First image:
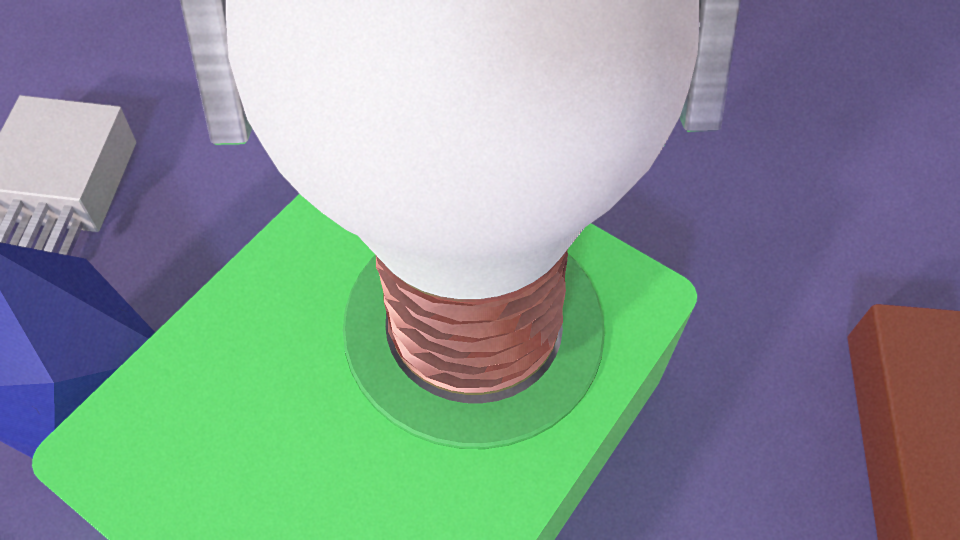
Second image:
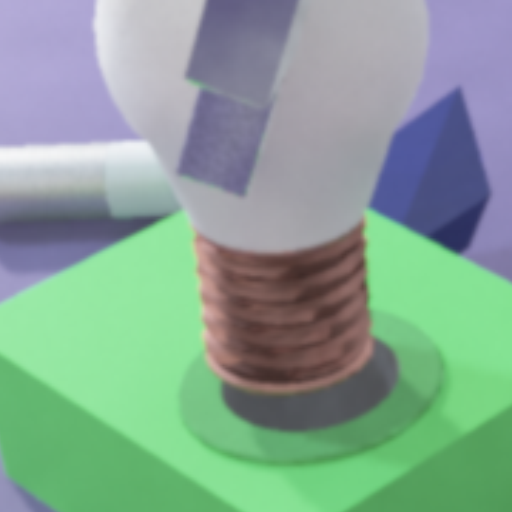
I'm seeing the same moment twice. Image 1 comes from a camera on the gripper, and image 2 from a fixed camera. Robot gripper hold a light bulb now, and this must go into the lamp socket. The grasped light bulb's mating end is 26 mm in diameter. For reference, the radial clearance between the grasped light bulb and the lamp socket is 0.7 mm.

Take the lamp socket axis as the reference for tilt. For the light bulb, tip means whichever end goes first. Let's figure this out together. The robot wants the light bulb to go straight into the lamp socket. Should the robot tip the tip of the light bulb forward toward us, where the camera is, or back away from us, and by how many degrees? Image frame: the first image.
Back away from us, 3 degrees.
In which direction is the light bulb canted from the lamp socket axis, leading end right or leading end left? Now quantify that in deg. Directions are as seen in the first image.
3 deg right
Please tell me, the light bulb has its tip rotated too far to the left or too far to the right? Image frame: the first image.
Too far to the right.
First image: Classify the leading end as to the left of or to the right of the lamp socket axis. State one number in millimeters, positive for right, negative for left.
0.1
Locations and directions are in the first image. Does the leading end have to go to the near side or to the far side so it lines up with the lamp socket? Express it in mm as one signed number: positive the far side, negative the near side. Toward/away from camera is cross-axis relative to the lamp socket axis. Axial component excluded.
2.7
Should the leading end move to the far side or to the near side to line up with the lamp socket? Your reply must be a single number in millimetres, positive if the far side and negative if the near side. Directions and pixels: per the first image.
2.7
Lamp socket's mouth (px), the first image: [474, 321]
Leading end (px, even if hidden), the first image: [475, 322]
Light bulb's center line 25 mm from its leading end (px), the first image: [470, 217]
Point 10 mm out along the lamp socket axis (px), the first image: [475, 288]
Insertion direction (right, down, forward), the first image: [-0.03, 0.53, 0.85]
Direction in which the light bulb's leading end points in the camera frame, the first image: [0.02, 0.58, 0.82]
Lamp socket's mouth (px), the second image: [310, 377]
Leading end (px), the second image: [289, 352]
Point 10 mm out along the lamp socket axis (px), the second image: [302, 324]
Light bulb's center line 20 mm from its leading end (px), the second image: [281, 240]
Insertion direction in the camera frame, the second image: [0.01, 0.83, 0.56]
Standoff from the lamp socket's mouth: 4.6 mm
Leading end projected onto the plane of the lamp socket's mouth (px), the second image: [293, 376]
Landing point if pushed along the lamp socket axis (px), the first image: [474, 336]
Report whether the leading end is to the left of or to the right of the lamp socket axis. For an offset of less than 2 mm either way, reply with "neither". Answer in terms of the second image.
Left
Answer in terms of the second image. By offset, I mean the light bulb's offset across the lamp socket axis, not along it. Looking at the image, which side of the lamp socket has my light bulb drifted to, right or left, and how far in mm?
Left, 2.5 mm
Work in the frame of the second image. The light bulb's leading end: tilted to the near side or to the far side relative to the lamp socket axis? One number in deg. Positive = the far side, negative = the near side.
-1
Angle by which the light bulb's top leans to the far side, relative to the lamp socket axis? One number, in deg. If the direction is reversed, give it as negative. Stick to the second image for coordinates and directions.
1
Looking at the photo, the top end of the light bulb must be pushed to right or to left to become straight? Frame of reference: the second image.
left
